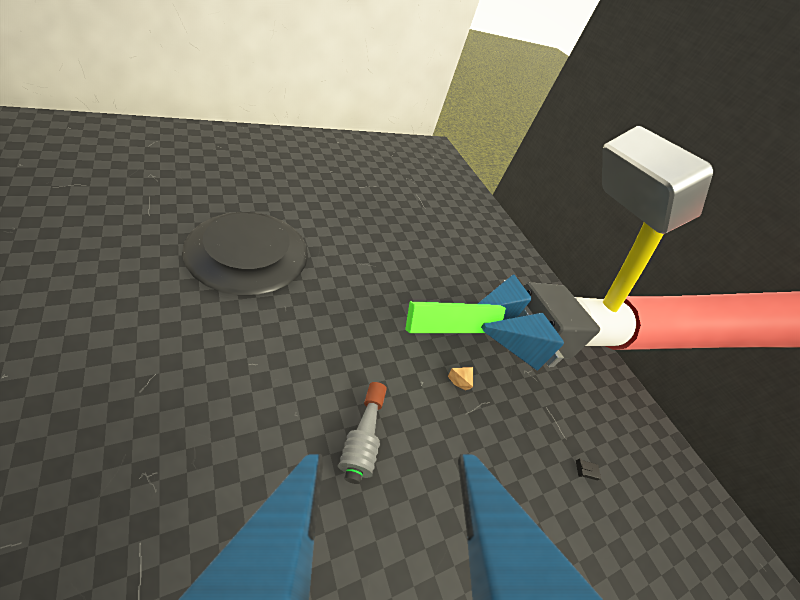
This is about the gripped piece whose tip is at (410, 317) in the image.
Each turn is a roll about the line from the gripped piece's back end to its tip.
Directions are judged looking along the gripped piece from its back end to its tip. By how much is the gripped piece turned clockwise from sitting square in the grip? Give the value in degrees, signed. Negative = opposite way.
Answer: 29
